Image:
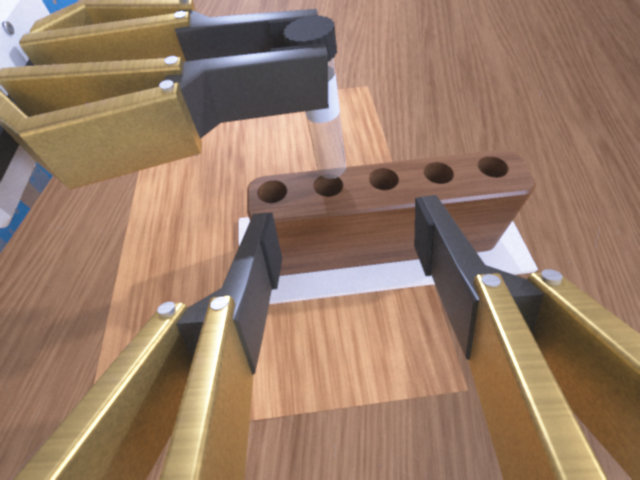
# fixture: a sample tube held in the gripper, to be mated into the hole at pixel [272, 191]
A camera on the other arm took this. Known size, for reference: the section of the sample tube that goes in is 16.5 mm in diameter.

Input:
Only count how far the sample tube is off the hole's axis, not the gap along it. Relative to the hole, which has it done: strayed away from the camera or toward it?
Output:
away

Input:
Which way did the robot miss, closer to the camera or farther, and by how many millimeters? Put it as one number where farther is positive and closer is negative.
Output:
+5.9 mm

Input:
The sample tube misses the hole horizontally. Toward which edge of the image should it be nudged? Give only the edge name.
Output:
left

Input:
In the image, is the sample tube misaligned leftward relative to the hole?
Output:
No

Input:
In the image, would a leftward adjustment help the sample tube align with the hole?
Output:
Yes

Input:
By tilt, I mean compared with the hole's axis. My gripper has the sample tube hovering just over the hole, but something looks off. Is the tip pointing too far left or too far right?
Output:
Too far right.

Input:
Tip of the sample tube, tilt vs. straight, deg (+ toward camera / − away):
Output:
2°

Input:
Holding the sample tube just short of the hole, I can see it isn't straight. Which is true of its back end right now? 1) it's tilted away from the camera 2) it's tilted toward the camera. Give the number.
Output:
1
